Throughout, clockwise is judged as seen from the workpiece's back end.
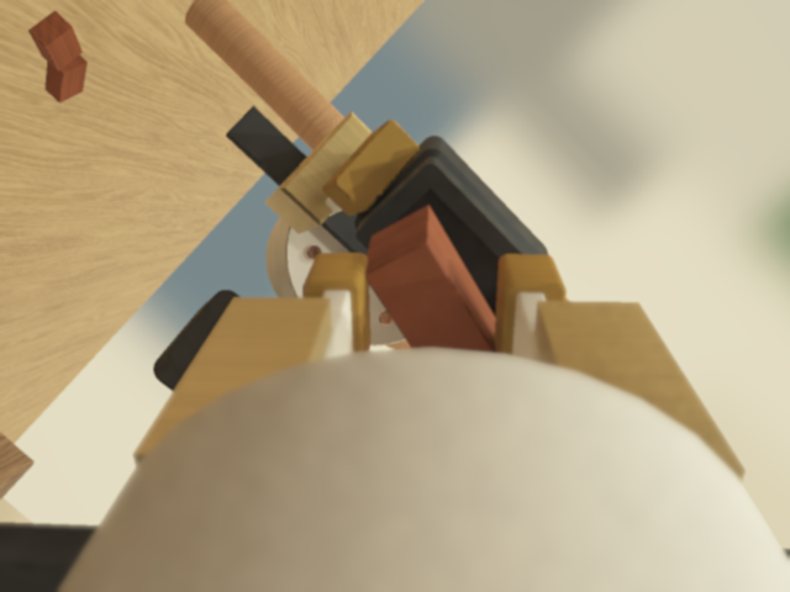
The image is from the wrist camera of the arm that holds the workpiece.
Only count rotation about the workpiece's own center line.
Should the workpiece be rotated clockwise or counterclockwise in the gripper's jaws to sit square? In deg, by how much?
clockwise, 30°
